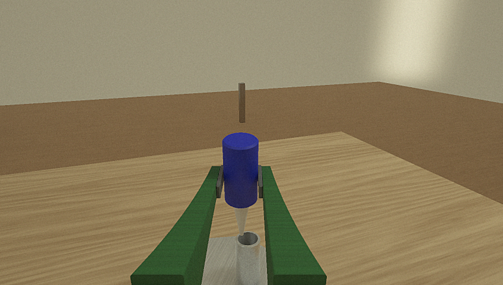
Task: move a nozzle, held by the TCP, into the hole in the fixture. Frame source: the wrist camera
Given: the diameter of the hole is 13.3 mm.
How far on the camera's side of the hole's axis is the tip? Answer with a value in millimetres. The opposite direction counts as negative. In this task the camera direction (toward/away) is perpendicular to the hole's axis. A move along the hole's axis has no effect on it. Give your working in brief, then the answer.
Tip at [241, 234], hole at [247, 238]
Gap along the axis ≈ 2.5 mm
Pushed straight in, it lands at [241, 237]
Its miss has a component of 1.0 px further from the camera
Scale that way ≈ 0.99 px/mm
Offset = 1.0 / 0.99 = 1.0 mm
=> -1.0
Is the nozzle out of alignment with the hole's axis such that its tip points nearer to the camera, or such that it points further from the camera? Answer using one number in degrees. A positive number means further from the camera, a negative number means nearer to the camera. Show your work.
If it were straight, the nozzle would be seen about 52° from end-on
It's seen about 45° from end-on
Its top leans 52 - 45 = 7° nearer to the camera, so its tip points further from the camera
=> 7
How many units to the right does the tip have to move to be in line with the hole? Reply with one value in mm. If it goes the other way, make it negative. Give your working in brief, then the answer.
Tip at [241, 234], hole at [247, 238]
Gap along the axis ≈ 2.5 mm
Pushed straight in, it lands at [241, 237]
Its miss has a component of 6.2 px to the left
Scale that way ≈ 1.52 px/mm
Offset = 6.2 / 1.52 = 4.1 mm
=> 4.1
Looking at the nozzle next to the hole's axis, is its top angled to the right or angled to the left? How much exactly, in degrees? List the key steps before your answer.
Tip at [241, 234]
50 mm back along its center line: [240, 169]
If it were straight, that would be at [240, 164]
The difference has a component of 0.2 px to the right
At about 1.7 px/mm, that's 0.2 / 1.7 = 0.1 mm
Its top leans asin(0.1 / 50) = 0° that way
=> 0°
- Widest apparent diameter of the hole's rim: 20 px
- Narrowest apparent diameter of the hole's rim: 13 px
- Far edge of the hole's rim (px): [247, 232]
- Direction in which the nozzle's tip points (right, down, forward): [-0.01, 0.89, 0.46]
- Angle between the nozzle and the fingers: 83°
